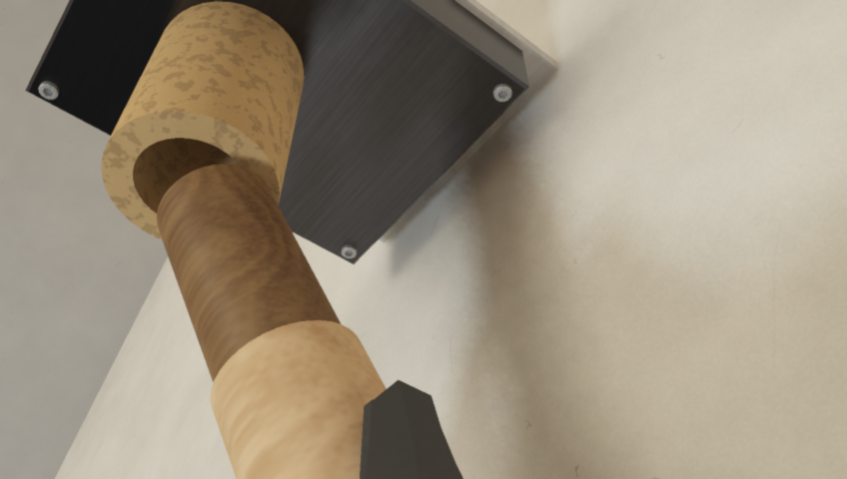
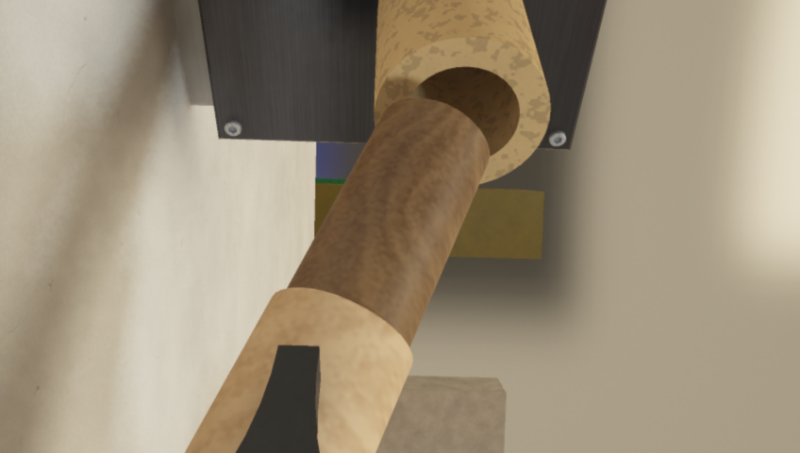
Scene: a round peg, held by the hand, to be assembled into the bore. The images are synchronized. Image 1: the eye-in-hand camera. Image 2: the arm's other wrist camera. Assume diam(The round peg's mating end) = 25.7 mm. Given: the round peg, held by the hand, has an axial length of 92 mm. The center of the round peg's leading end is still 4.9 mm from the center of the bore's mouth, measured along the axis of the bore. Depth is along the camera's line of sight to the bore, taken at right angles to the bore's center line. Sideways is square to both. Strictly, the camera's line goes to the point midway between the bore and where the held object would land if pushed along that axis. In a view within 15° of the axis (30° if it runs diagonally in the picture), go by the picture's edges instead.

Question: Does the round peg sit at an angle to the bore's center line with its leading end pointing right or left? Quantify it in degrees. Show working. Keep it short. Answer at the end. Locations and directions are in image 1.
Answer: Leading end at [213, 206]
50 mm back along its center line: [285, 368]
If it were straight, that would be at [159, 385]
The difference has a component of 114.8 px right
At about 5.6 px/mm, that's 114.8 / 5.6 = 20.5 mm
Its tail end leans asin(20.5 / 50) = 24° that way, so its leading end points left
Final answer: 24° left
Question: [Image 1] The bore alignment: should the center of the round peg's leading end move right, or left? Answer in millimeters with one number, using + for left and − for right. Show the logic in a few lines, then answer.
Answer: Leading end at [213, 206], bore at [191, 185]
Gap along the axis ≈ 4.9 mm
Pushed straight in, it lands at [217, 192]
Its miss has a component of 26.9 px right
Scale that way ≈ 4.53 px/mm
Offset = 26.9 / 4.53 = 5.9 mm
Final answer: +5.9
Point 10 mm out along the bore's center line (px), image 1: [181, 213]
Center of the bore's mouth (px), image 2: [461, 117]
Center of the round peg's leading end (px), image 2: [437, 135]
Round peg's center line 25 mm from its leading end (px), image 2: [395, 221]
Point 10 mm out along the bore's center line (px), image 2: [464, 143]
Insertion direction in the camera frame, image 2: [0.00, -0.68, 0.74]
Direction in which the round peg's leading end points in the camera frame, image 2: [0.37, -0.77, 0.51]
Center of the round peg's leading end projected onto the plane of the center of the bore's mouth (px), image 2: [436, 123]
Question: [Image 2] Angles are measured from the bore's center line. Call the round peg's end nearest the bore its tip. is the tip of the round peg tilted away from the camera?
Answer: no
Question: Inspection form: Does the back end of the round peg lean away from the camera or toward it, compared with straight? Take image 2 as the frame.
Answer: The back end leans 11° away from the camera.
